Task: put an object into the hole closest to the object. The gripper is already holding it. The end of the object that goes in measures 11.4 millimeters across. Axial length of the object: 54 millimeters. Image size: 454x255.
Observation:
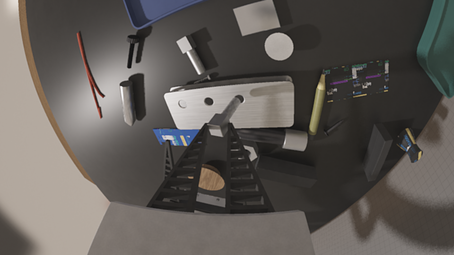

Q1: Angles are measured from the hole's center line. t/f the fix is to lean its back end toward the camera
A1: true
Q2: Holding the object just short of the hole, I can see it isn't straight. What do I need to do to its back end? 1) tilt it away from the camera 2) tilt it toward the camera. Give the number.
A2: 2
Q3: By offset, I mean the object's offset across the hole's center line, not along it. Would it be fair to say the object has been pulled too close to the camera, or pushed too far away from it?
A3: pulled
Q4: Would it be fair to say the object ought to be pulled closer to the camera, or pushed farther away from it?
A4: pushed
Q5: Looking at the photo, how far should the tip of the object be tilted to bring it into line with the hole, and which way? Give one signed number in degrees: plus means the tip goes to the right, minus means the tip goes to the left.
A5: -11°
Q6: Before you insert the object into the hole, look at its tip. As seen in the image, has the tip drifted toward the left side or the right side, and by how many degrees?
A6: The right side, 11 degrees
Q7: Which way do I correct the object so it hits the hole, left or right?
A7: right
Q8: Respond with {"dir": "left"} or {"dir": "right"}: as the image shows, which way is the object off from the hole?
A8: {"dir": "left"}
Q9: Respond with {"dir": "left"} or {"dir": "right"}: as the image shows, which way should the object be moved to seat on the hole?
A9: {"dir": "right"}
